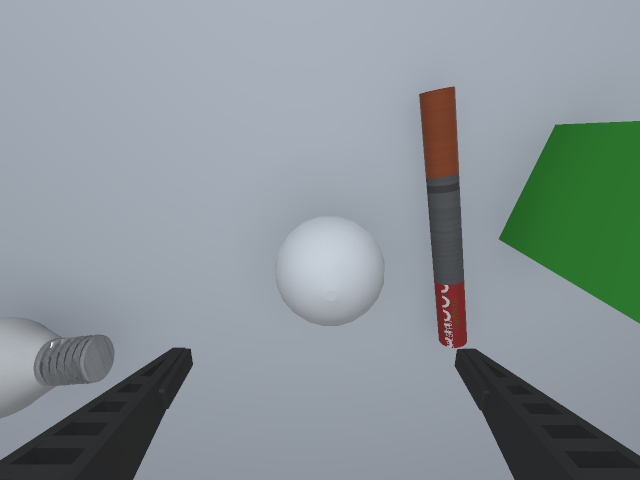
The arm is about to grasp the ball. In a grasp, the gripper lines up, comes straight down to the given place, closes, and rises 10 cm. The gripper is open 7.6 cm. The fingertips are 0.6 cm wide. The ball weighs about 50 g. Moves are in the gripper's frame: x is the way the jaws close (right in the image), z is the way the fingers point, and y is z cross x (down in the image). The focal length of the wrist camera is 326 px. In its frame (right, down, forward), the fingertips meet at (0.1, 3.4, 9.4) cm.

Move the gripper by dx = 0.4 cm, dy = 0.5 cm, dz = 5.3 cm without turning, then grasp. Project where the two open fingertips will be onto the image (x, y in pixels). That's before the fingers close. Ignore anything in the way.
(246, 289) and (416, 289)

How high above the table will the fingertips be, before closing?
4.6 cm

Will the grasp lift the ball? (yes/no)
no
